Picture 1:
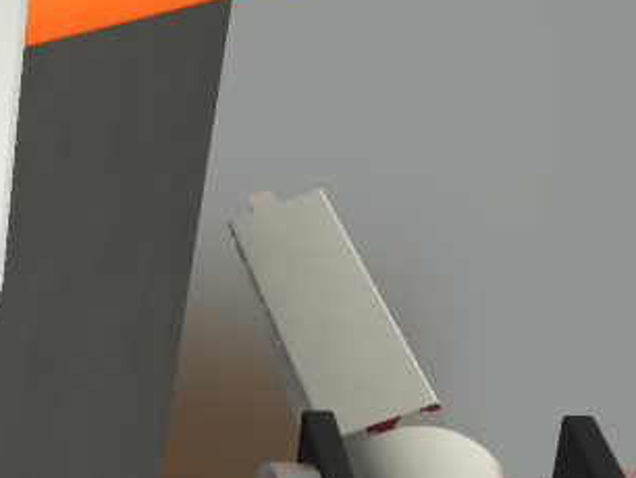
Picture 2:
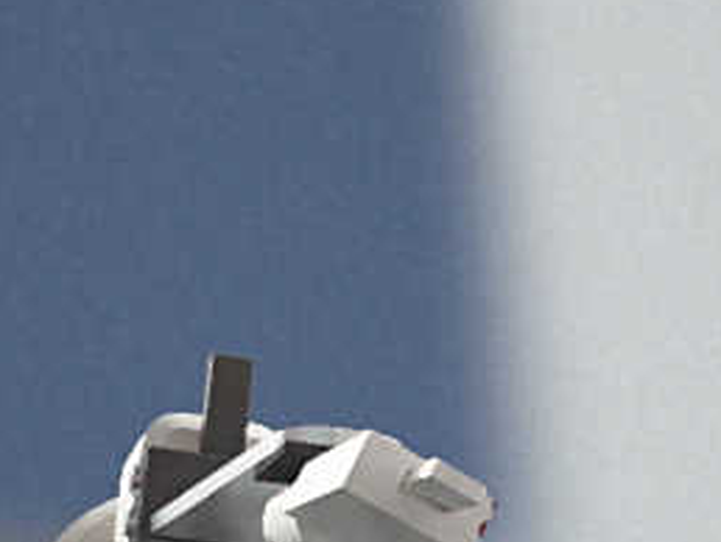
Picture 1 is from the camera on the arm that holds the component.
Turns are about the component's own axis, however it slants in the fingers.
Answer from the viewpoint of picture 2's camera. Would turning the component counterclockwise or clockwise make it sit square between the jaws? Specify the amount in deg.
counterclockwise, 21°
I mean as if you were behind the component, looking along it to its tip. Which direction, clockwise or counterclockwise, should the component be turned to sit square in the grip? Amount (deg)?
clockwise, 21°
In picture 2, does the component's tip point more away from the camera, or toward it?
toward
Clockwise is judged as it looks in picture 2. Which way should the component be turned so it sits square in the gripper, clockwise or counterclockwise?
counterclockwise
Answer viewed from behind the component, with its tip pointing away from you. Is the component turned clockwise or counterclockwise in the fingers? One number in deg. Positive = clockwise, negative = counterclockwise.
-21
